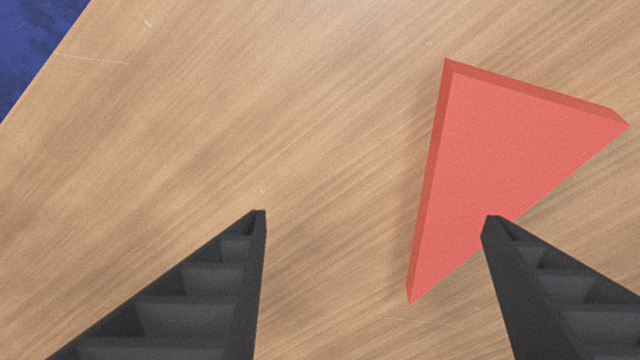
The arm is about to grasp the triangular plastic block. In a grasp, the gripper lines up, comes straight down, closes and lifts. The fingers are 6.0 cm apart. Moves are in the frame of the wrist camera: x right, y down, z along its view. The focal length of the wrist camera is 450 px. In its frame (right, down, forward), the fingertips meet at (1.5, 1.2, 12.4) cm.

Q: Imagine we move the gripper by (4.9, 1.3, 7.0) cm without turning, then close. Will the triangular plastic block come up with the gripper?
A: No
